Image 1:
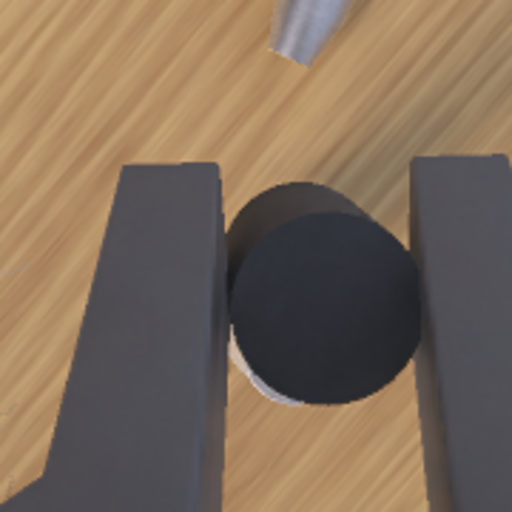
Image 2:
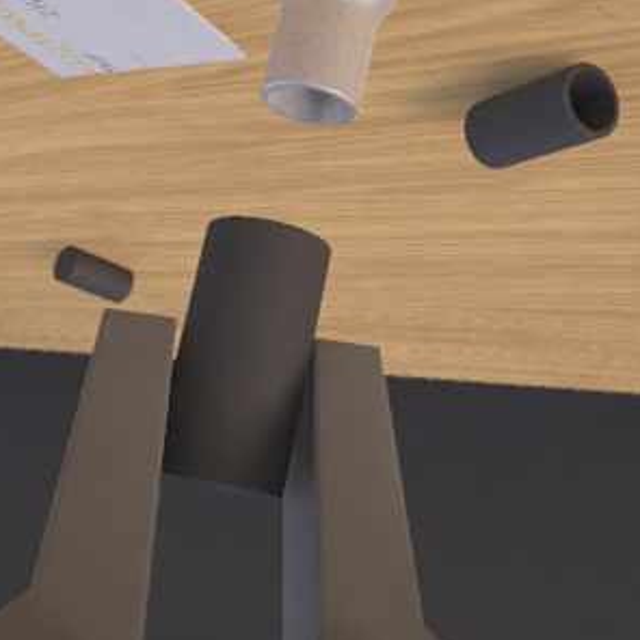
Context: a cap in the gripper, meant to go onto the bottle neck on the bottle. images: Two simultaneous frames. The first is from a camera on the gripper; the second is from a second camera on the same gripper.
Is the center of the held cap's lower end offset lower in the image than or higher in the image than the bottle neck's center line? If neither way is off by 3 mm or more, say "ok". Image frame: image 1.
higher
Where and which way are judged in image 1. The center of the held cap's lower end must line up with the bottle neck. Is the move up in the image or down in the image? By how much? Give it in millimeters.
down, 12 mm
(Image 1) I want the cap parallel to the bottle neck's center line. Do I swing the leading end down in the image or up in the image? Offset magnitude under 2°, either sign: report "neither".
neither
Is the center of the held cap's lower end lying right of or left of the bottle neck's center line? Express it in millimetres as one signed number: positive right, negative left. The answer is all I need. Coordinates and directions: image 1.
-1
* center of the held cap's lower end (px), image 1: (299, 259)
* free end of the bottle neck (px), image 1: (296, 354)
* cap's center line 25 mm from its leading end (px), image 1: (325, 302)
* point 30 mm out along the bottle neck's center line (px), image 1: (326, 429)
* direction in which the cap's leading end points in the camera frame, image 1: [-0.11, -0.13, 0.99]
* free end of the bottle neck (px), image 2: (309, 105)
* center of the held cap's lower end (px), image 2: (269, 237)
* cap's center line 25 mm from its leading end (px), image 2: (222, 456)
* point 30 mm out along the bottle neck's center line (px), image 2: (248, 377)
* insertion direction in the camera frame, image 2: [0.19, -0.93, 0.33]
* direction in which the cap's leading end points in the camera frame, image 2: [0.18, -0.93, 0.32]
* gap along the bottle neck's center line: 12 mm
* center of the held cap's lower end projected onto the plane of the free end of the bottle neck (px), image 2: (291, 141)
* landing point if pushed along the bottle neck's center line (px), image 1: (289, 242)
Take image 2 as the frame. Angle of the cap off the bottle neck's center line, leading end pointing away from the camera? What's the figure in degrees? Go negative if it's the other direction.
0
